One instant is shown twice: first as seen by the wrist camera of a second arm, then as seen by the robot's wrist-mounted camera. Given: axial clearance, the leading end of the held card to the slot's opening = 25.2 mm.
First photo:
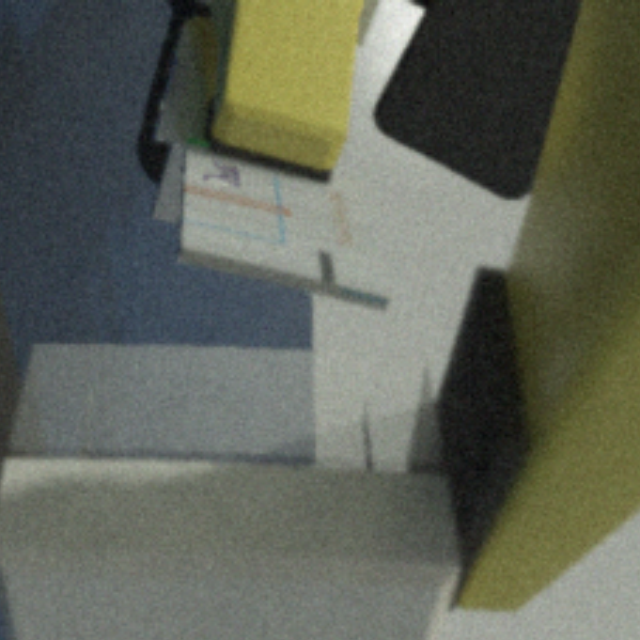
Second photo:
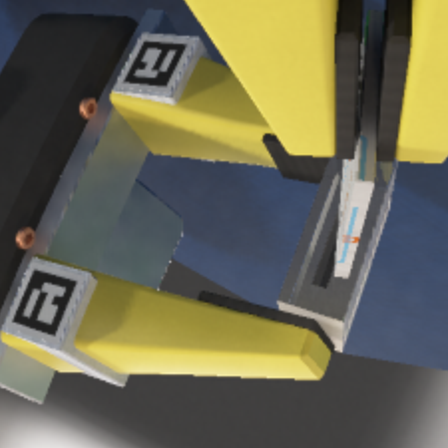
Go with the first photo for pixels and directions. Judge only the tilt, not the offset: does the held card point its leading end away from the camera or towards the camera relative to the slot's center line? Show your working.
Leading end at x=286, y=278
20 mm back along its center line: x=278, y=201
If it were straight, that would be at x=283, y=193
The difference has a component of 8.4 px away from the camera
At about 6.8 px/mm, that's 8.4 / 6.8 = 1.2 mm
Its back end leans asin(1.2 / 20) = 3° that way, so its leading end points towards the camera
=> towards
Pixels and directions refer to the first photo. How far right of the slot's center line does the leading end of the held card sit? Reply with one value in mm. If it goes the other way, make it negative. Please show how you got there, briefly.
Leading end at x=286, y=278, slot at x=228, y=401
Gap along the axis ≈ 25.2 mm
Pushed straight in, it lands at x=291, y=426
Its miss has a component of 63.1 px right
Scale that way ≈ 10.92 px/mm
Offset = 63.1 / 10.92 = 5.8 mm
=> +5.8
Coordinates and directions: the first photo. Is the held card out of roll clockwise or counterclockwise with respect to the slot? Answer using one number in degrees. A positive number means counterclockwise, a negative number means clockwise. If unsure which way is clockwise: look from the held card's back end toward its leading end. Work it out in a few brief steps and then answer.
Across its leading end, its midline runs from x=179, y=254 to x=389, y=305
Matched to the slot, that would run from x=176, y=276 to x=395, y=284
So it's rolled about 14° counterclockwise
=> +14
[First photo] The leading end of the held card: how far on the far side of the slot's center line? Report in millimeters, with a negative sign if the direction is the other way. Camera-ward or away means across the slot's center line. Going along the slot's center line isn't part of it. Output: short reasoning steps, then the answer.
The first photo: leading end at x=286, y=278, slot at x=228, y=401
The second photo: leading end at x=346, y=203, slot at x=340, y=226
Let g be the gap along the axis, d the offset away from the first photo's camera, and s the offset to the right in the first photo
s ≈ 5.8 mm
In the first photo it looks 14.0 mm out along the axis: 0.64 g - 0.77 d + 0.03 s = 14.0
In the second photo it looks 0.9 mm across the axis (right is positive): 0.94 d - 0.33 s = 0.9
Solving: g = 25.2 mm, d = 3.0 mm
=> +3.0
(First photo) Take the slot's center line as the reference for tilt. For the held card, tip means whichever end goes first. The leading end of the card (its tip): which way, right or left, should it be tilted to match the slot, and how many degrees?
Left, 2°
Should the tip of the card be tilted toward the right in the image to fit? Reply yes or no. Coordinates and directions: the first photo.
no
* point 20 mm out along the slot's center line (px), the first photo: x=232, y=281
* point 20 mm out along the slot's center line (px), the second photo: x=341, y=179
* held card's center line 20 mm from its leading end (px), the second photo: x=360, y=139
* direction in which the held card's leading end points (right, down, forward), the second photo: [-0.08, 0.30, 0.95]
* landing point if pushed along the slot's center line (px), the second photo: x=344, y=259
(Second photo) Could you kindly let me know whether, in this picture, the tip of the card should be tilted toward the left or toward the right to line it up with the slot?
The tip should be tilted toward the right.
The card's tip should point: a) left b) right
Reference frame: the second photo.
b
